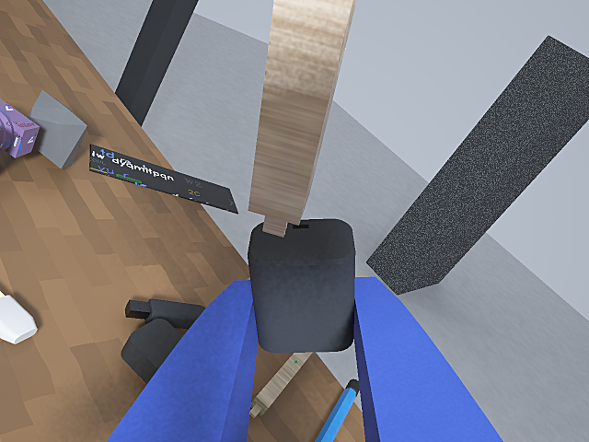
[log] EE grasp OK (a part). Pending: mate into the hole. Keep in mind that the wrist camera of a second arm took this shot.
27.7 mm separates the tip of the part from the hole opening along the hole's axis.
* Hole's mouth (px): (300,226)
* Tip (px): (274,231)
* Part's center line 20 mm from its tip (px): (289,148)
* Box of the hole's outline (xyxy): [292, 224, 308, 228]
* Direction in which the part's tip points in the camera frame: [-0.16, 0.68, 0.71]
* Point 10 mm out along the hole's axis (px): (299,197)
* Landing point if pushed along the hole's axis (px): (283,335)
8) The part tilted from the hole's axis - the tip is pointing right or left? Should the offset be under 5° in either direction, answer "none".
Left
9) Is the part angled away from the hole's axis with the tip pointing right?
No
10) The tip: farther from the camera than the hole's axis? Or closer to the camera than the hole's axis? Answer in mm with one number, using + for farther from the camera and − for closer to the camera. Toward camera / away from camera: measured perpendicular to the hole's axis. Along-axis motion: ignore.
-45
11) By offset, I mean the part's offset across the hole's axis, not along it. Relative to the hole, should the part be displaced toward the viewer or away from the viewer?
Away from the viewer
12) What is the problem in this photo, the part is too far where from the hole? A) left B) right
A
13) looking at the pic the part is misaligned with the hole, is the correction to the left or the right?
to the right
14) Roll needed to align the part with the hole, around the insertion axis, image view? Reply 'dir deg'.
ccw 12
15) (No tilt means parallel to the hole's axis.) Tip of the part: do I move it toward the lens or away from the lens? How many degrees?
Toward the lens, 15°
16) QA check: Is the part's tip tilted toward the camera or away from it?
The tip is tilted 15° away from the camera.
